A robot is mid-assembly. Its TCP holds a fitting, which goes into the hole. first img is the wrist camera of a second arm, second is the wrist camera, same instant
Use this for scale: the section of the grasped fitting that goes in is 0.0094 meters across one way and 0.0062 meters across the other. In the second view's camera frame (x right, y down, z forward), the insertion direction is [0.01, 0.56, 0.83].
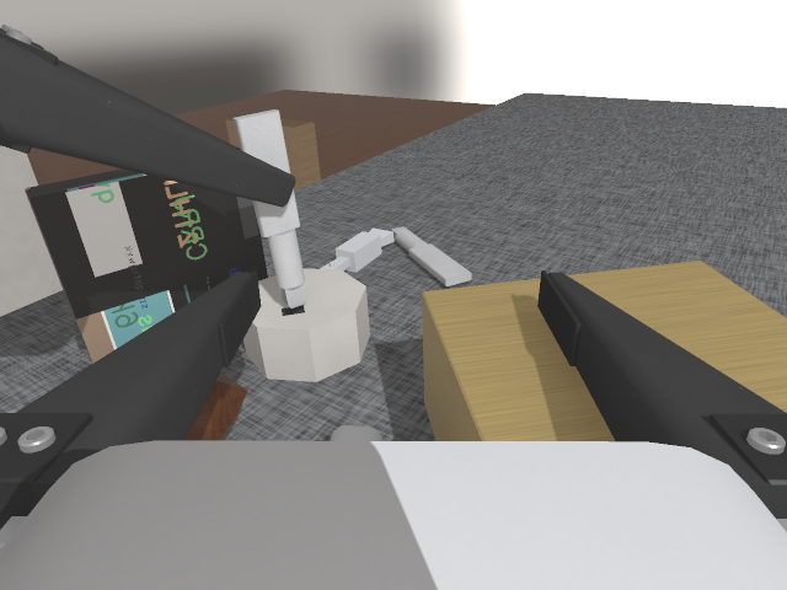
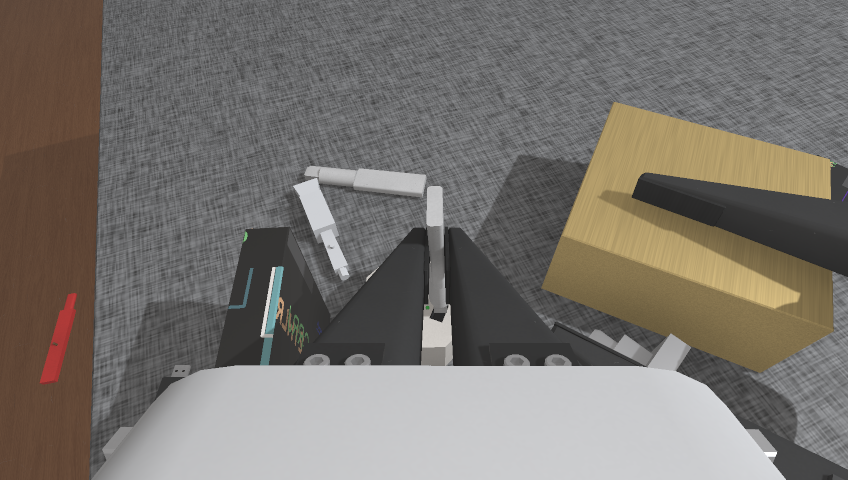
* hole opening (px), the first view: [293, 310]
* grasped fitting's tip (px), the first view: [296, 304]
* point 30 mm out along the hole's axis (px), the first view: [283, 248]
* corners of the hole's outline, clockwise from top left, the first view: [281, 308], [303, 305], [304, 312], [282, 316]
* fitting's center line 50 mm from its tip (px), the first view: [273, 195]
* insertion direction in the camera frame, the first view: [0.05, 0.87, 0.49]
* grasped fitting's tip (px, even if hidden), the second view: [440, 306]
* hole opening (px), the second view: [439, 311]
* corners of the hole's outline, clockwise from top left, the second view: [436, 301], [448, 305], [442, 322], [429, 318]
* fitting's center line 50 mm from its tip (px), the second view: [437, 253]
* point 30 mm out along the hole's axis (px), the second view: [439, 281]
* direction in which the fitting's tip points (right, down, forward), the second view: [0.04, 0.53, 0.85]
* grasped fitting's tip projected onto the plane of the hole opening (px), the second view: [440, 308]
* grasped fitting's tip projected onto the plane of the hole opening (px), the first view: [297, 310]
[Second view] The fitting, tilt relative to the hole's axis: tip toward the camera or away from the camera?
away
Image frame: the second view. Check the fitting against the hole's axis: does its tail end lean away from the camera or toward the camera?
toward
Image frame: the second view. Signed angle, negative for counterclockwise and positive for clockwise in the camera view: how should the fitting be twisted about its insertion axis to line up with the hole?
20°
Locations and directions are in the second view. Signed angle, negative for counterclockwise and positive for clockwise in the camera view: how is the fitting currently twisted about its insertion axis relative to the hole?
-20°
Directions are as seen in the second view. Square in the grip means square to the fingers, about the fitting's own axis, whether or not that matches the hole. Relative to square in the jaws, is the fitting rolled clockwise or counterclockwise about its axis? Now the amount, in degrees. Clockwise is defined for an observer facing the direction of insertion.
0 degrees
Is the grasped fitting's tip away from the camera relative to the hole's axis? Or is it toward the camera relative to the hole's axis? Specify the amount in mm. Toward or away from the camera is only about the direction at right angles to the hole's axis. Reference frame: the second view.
away, 1.6 mm
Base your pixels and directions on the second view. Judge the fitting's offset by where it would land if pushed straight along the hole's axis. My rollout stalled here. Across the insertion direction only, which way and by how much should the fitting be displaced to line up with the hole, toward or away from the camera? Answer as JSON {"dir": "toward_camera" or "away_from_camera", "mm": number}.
{"dir": "toward_camera", "mm": 1.6}
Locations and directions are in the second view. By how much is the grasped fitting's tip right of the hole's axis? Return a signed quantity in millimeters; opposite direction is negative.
0.8
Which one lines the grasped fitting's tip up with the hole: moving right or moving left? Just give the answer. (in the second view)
left
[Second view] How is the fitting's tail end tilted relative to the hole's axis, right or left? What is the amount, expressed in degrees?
left, 2 degrees
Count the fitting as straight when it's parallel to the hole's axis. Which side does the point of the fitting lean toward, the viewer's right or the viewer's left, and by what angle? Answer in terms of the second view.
The viewer's right, 2°
